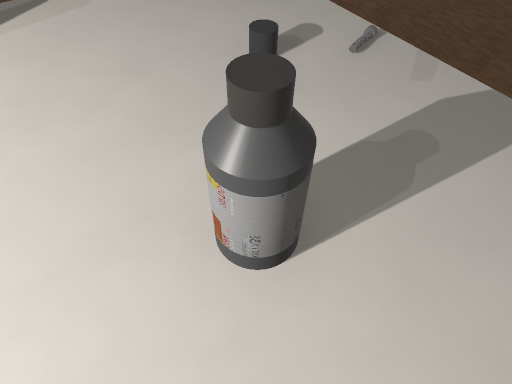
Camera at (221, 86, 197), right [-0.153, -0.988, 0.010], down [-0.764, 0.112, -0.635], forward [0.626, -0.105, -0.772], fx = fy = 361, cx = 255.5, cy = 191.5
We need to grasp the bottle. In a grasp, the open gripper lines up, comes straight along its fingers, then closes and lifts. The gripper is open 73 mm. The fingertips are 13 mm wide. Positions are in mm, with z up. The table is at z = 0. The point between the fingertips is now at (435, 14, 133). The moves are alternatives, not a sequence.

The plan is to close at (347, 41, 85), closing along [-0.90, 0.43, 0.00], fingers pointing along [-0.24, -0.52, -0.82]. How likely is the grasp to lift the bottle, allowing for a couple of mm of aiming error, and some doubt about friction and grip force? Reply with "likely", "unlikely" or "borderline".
borderline

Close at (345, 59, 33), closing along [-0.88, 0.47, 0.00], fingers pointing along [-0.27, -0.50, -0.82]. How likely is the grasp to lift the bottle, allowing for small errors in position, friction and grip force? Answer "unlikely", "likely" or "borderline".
likely

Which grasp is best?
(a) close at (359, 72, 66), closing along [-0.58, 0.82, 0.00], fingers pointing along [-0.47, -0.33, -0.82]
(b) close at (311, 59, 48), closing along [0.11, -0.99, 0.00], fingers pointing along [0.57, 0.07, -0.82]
(a)

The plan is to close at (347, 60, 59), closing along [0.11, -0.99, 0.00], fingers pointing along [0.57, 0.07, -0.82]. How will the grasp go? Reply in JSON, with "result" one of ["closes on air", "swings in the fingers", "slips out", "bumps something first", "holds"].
{"result": "holds"}

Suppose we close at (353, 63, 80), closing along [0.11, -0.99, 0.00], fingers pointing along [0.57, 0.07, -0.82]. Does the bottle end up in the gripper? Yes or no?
Yes

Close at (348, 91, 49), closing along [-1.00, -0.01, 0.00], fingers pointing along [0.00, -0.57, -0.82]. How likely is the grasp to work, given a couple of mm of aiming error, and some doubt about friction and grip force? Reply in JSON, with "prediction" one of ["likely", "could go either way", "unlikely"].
{"prediction": "unlikely"}

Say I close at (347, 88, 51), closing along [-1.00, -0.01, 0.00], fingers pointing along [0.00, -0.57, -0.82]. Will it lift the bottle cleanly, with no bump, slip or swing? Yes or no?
No

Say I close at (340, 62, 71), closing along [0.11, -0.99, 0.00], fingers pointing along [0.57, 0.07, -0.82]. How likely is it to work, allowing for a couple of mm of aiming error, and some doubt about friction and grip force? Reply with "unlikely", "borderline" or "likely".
likely
